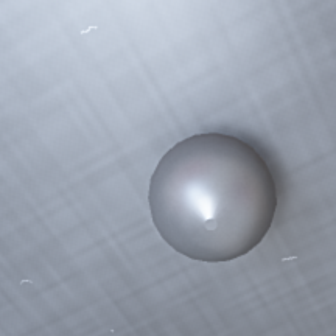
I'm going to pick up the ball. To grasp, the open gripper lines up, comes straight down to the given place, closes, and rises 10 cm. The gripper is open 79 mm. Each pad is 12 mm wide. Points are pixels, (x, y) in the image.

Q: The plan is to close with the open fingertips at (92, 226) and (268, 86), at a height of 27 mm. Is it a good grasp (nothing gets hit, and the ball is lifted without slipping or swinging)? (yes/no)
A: no
